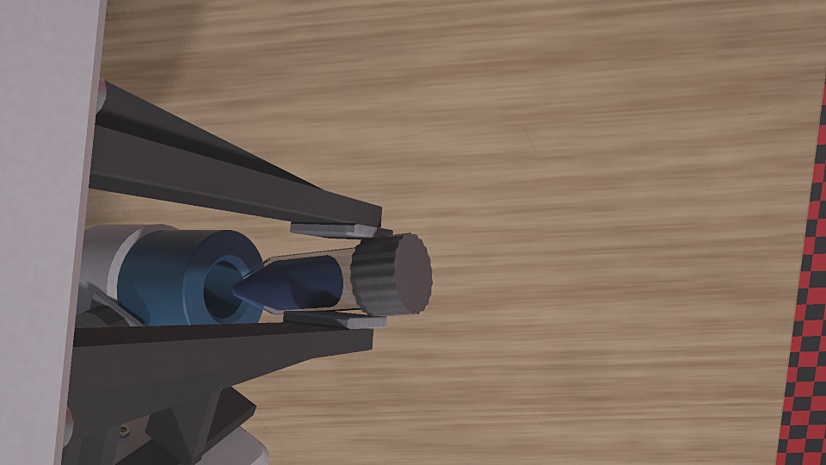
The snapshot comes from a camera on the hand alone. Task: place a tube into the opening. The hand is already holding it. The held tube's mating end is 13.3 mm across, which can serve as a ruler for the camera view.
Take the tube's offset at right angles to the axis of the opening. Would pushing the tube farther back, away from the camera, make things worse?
No

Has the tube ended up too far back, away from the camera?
No

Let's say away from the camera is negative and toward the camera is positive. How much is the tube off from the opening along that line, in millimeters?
+3.6 mm

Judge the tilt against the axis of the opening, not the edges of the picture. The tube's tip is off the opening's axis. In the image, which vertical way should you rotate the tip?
Up

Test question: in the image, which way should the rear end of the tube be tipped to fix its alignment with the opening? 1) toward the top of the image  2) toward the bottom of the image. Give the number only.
2

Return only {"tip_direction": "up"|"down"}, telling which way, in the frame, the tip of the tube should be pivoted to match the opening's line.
{"tip_direction": "up"}
